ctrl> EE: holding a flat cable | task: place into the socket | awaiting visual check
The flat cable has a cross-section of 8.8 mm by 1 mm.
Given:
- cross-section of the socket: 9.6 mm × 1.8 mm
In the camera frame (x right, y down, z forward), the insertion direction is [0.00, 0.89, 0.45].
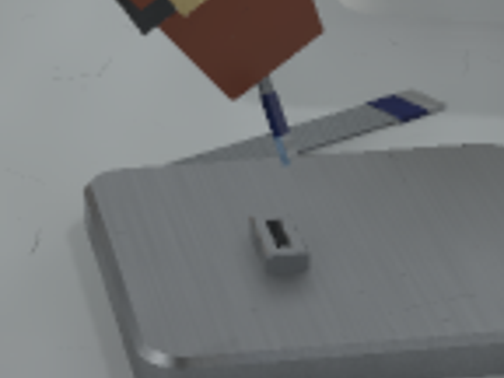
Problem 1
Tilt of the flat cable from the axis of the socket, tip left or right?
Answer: right

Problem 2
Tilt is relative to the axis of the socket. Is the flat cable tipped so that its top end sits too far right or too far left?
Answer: left

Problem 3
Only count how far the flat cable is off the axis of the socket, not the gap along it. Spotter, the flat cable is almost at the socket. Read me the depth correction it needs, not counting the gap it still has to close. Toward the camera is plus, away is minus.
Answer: -13 mm

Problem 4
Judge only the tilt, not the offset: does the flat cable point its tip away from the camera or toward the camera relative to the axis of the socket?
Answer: toward

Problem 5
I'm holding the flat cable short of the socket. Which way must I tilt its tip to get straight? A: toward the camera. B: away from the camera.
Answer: B

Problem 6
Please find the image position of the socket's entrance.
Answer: (278, 232)

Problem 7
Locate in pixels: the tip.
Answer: (291, 163)

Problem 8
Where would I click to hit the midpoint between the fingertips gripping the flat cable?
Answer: (231, 10)

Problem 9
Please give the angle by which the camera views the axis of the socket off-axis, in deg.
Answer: 65

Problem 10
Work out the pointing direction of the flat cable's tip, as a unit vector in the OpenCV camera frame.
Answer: [0.32, 0.95, 0.07]

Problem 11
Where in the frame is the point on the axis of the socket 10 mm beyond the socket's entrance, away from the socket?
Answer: (279, 167)

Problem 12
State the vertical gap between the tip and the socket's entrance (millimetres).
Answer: 16

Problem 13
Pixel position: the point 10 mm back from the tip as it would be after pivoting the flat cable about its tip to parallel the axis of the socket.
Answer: (291, 95)

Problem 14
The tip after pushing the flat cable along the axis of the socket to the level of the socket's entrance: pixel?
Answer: (289, 271)
